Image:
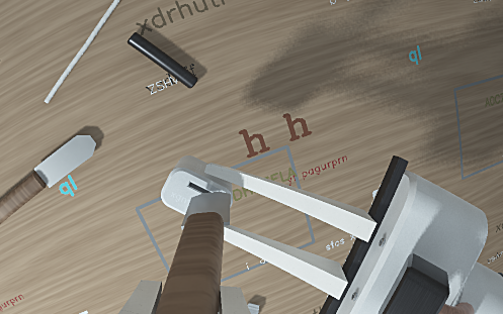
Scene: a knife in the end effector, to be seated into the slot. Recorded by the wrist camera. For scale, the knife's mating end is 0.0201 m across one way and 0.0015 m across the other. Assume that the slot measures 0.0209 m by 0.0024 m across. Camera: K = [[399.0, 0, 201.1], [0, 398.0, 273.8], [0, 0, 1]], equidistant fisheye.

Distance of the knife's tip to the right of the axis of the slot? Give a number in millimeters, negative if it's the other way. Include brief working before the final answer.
Tip at x=211, y=192, slot at x=206, y=192
Gap along the axis ≈ 1.0 mm
Pushed straight in, it lands at x=211, y=192
Its miss has a component of 5.1 px right
Scale that way ≈ 1.87 px/mm
Offset = 5.1 / 1.87 = 2.7 mm
So: 2.7
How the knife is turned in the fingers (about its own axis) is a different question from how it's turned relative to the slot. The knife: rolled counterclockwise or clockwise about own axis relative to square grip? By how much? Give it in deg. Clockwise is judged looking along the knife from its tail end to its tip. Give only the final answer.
counterclockwise, 11 deg
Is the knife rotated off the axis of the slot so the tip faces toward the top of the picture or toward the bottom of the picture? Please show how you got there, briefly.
Tip at x=211, y=192
50 mm back along its center line: x=205, y=224
If it were straight, that would be at x=208, y=221
The difference has a component of 3.0 px toward the bottom of the picture
At about 2.29 px/mm, that's 3.0 / 2.29 = 1.3 mm
Its tail end leans asin(1.3 / 50) = 1° that way, so its tip points toward the top of the picture
So: up
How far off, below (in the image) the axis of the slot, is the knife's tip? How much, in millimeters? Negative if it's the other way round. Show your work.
Tip at x=211, y=192, slot at x=206, y=192
Gap along the axis ≈ 1.0 mm
Pushed straight in, it lands at x=211, y=192
Its miss has a component of 0.2 px toward the top of the picture
Scale that way ≈ 1.8 px/mm
Offset = 0.2 / 1.8 = 0.1 mm
So: -0.1
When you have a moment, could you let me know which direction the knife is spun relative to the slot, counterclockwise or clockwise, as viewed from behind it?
Counterclockwise
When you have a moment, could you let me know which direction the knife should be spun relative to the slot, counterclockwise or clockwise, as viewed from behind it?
Clockwise
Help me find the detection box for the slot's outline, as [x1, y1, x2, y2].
[188, 181, 225, 203]
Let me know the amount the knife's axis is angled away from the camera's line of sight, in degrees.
16 deg
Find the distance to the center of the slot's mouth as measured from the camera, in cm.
21.4 cm
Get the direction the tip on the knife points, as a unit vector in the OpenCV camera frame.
[0.08, -0.45, 0.89]
